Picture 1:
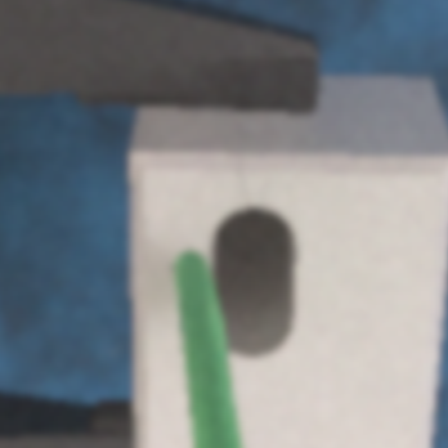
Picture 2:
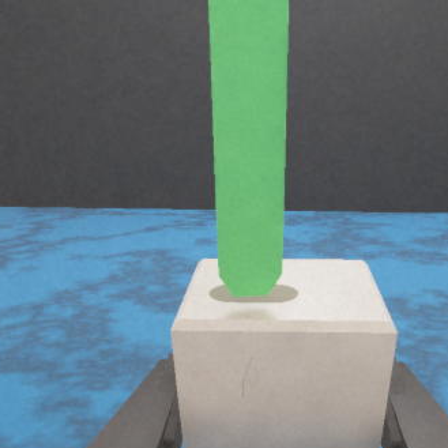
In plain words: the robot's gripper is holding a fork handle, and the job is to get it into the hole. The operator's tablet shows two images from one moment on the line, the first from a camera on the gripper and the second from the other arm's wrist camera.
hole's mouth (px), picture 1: [253, 284]
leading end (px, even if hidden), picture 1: [197, 288]
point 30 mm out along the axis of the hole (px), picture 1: [253, 380]
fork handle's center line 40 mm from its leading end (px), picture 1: [216, 428]
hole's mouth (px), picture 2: [253, 292]
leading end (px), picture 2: [250, 294]
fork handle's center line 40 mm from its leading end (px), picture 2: [249, 55]
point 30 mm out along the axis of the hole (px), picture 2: [251, 137]
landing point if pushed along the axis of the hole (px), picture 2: [251, 305]
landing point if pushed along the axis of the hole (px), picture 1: [197, 281]
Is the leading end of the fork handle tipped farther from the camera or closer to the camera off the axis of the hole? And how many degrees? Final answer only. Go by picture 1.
0 degrees
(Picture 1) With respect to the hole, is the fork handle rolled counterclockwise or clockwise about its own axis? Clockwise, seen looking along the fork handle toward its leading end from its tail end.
counterclockwise
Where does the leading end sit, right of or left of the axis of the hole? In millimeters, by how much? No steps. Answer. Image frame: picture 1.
left, 7 mm
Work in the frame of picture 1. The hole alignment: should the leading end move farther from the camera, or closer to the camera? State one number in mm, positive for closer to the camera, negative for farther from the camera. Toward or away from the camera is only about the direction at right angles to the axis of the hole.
0
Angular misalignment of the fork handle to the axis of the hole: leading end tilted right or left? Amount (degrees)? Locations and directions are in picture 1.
left, 4 degrees
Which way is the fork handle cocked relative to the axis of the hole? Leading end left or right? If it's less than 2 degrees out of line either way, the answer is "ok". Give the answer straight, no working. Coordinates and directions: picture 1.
left
